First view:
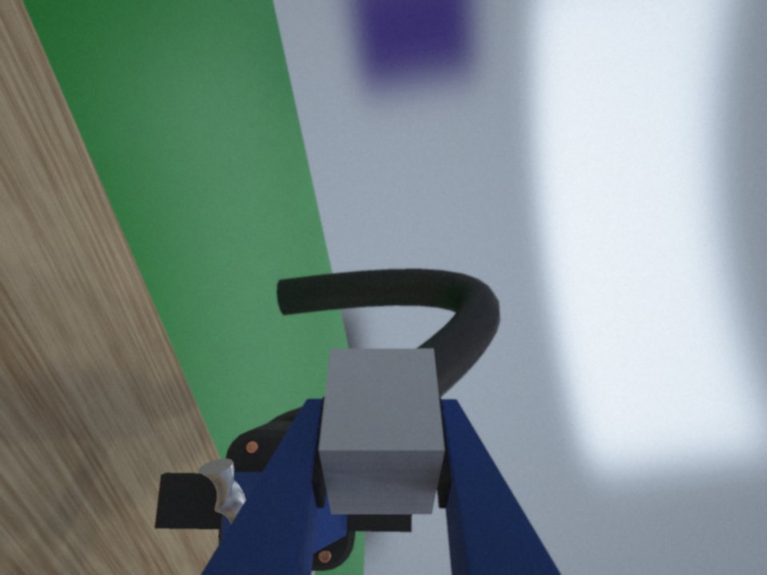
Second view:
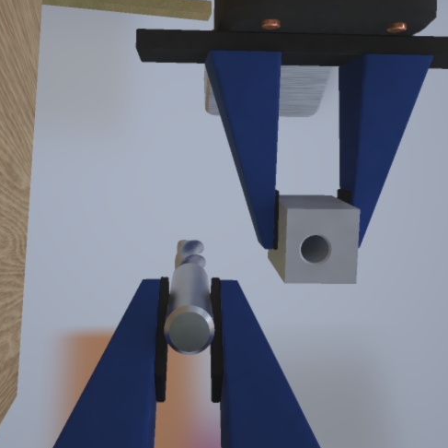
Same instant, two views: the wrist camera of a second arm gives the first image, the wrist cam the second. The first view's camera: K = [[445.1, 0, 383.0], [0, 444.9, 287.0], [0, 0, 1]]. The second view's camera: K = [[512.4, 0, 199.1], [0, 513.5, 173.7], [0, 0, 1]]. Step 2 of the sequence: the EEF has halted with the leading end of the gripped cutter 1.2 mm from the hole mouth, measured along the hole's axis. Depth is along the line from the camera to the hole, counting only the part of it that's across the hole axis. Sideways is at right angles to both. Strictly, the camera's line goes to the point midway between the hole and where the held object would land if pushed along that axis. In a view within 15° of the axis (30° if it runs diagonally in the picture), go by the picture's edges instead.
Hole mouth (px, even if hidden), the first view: (373, 460)
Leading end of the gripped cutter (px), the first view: (215, 466)
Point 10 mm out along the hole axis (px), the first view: (373, 479)
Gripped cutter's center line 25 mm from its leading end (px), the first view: (235, 516)
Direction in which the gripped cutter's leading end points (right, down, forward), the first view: [0.04, -0.78, -0.63]
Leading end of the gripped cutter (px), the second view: (190, 246)
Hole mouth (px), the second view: (315, 249)
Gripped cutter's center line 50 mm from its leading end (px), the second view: (189, 298)
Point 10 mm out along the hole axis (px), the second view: (325, 259)
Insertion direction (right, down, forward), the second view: [-0.05, -0.11, 0.99]
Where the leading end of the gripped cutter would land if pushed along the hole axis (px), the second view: (190, 245)
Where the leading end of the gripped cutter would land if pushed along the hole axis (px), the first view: (214, 463)
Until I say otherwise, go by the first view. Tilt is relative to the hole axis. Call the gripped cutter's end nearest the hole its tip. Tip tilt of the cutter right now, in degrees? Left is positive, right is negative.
-3°
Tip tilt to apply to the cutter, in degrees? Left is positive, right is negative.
+3°
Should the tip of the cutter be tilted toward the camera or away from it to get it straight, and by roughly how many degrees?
Toward the camera, 3°
